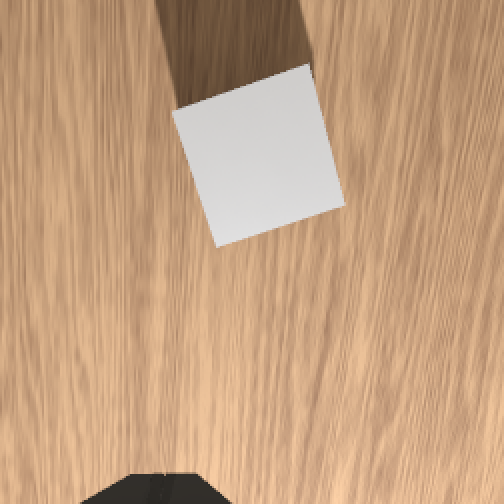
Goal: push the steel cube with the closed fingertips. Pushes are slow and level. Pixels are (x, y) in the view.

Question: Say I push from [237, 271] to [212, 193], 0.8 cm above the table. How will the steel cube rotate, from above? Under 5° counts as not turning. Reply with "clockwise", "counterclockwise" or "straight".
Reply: clockwise
